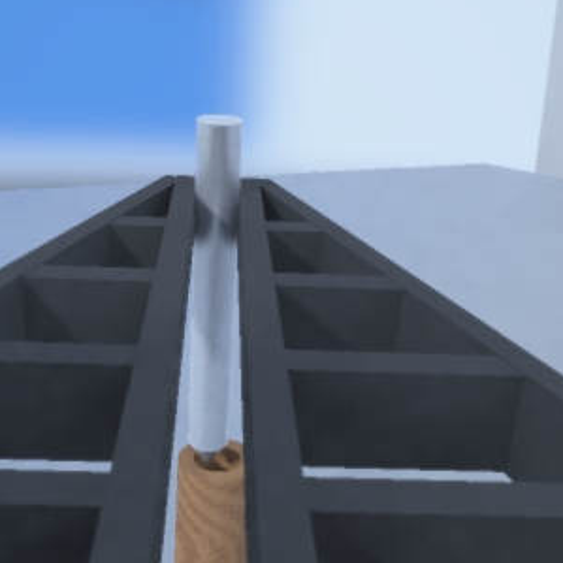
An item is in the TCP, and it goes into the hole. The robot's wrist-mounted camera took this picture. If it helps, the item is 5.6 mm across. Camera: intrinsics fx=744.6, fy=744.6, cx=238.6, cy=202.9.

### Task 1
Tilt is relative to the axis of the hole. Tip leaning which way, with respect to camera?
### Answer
Away from the camera.
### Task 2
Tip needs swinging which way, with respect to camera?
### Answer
Toward the camera.
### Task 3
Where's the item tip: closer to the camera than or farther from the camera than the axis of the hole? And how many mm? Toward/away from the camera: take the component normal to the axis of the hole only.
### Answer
closer, 0.5 mm
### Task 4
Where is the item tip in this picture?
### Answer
(207, 458)
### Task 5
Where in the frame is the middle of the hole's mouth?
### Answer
(217, 458)
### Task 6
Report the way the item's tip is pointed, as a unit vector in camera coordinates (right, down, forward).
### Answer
[-0.04, 0.94, 0.34]
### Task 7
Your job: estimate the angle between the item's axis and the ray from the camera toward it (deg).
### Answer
51.4 deg
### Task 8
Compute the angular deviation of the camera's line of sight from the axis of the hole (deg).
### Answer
59.3 deg
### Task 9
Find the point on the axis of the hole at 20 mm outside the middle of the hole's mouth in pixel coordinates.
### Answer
(223, 327)
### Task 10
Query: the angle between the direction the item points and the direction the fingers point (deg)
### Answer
90.0 deg
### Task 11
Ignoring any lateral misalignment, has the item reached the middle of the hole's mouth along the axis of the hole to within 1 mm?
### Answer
yes
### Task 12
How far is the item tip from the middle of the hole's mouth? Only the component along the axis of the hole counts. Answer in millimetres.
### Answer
0.2 mm
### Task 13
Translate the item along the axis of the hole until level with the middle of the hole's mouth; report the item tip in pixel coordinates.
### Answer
(207, 460)
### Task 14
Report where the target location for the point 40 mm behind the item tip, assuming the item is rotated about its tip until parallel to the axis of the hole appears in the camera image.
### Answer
(219, 183)
